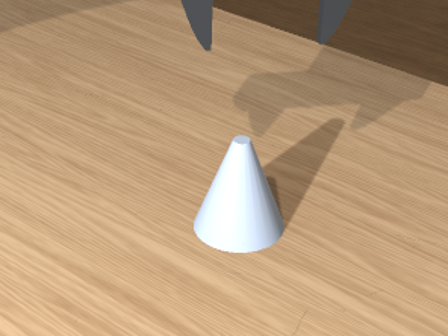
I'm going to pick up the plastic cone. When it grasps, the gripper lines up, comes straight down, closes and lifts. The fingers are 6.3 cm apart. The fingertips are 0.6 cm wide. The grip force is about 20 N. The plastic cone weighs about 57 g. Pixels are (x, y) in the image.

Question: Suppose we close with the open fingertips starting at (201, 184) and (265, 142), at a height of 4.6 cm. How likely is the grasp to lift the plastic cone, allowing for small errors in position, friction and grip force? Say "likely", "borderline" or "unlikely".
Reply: borderline
